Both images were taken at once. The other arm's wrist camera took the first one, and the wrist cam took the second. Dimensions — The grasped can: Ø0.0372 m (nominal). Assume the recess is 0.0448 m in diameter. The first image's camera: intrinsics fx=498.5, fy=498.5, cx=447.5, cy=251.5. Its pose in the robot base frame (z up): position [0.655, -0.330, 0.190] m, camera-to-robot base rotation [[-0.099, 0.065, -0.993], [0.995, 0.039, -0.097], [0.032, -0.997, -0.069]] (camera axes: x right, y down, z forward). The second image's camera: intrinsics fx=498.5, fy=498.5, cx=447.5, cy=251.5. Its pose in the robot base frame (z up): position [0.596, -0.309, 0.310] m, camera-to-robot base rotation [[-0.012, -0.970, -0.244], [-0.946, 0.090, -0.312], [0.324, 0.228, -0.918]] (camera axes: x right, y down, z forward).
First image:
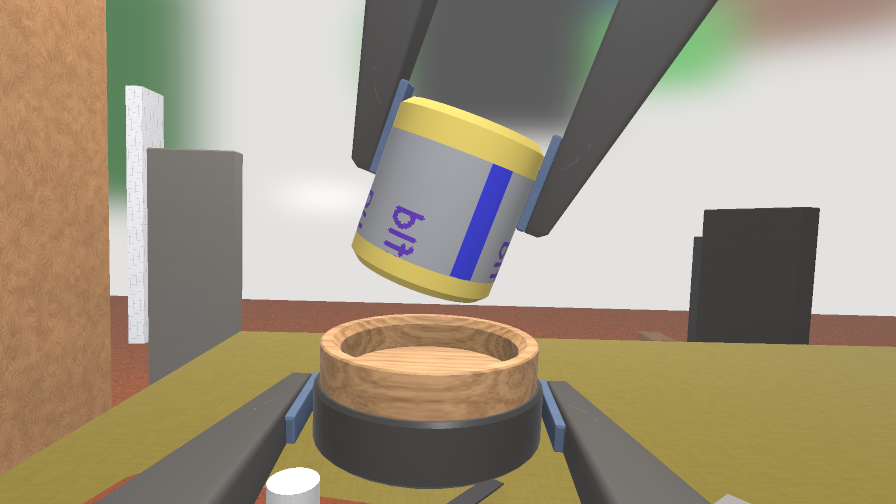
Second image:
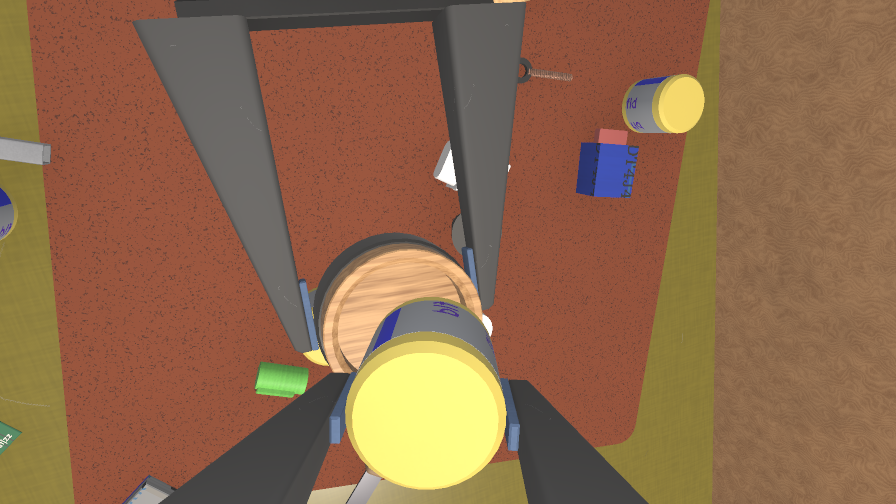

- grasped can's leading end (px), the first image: (418, 274)
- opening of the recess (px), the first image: (430, 337)
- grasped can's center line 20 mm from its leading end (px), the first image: (446, 201)
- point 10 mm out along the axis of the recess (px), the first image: (431, 298)
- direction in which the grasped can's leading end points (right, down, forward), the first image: [-0.35, 0.92, 0.16]
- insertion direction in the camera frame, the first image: [-0.04, 0.99, 0.09]
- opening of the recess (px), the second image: (407, 329)
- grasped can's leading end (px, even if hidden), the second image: (432, 353)
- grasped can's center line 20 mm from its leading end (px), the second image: (429, 382)
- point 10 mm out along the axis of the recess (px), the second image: (414, 340)
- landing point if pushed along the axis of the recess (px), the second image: (418, 335)
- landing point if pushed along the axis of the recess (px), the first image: (416, 333)

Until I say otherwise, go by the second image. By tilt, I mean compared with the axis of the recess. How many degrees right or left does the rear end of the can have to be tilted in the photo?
19° right.

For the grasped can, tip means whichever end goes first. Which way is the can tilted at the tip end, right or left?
Right

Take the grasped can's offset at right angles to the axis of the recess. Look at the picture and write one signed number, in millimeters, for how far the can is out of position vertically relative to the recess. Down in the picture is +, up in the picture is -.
+2.6 mm

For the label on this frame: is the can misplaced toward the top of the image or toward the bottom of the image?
Bottom

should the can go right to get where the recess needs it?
no

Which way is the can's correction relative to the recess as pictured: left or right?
Left

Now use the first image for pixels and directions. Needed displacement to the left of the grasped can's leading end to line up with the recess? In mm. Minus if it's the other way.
-3.5

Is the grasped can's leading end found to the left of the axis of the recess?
yes
